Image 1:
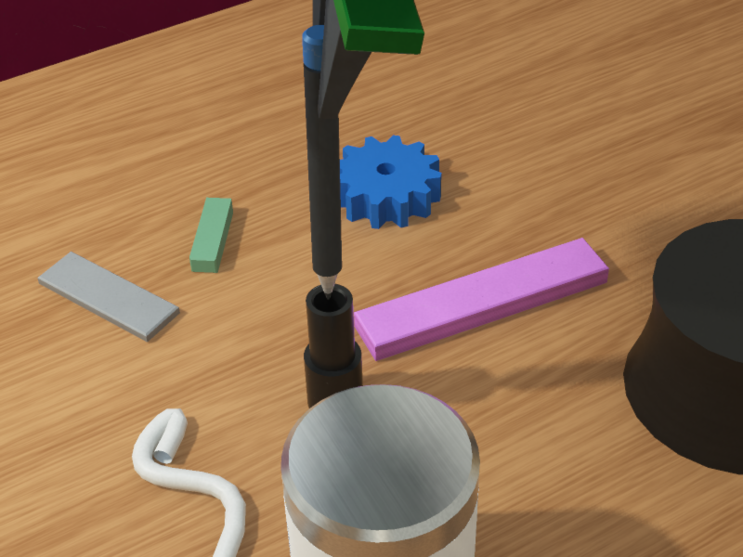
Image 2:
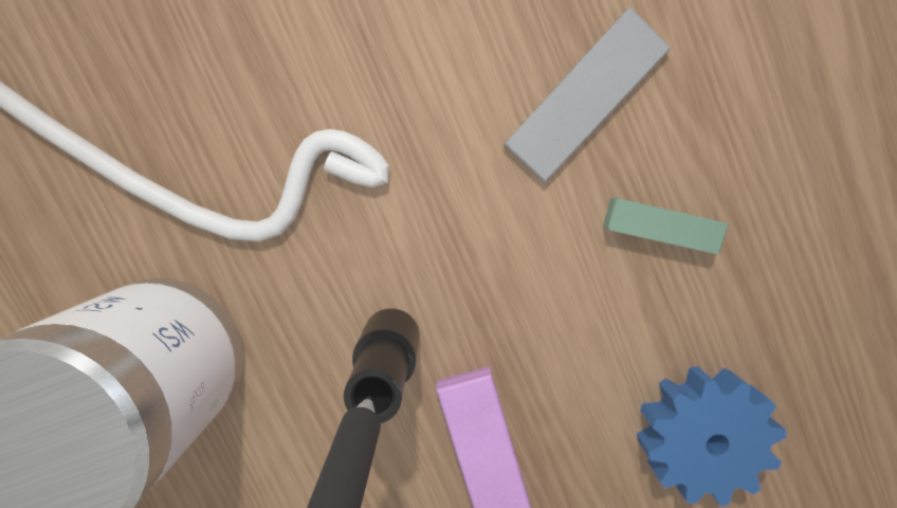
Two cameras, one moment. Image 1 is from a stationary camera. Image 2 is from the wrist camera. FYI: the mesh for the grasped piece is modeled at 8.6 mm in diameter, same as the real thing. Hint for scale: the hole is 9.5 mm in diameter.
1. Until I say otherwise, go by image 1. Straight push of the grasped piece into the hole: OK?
No. Shift the grasped piece 0.001 m to the far side. Then push it straight in.
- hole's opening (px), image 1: [329, 299]
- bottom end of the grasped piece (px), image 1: [328, 298]
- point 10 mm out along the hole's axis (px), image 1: [327, 275]
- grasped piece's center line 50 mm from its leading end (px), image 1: [323, 166]
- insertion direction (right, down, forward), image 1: [0.02, 0.72, 0.69]
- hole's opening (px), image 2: [372, 397]
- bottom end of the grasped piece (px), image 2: [369, 398]
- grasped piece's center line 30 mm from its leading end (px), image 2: [345, 471]
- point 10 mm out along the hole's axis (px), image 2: [366, 416]
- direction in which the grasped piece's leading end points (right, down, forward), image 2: [0.02, -0.19, 0.98]
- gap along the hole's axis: 0.001 m
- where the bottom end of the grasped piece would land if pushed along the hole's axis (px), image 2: [370, 396]
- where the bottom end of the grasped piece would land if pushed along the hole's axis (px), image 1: [328, 301]
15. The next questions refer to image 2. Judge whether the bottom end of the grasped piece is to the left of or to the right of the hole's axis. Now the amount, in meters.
left, 0.001 m
